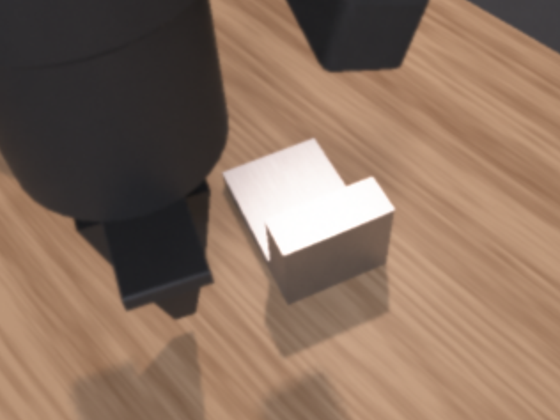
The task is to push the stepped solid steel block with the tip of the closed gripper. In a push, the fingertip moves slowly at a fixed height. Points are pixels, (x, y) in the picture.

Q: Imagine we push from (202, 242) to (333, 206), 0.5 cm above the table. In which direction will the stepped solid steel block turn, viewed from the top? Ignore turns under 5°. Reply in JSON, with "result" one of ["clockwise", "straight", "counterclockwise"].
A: {"result": "clockwise"}
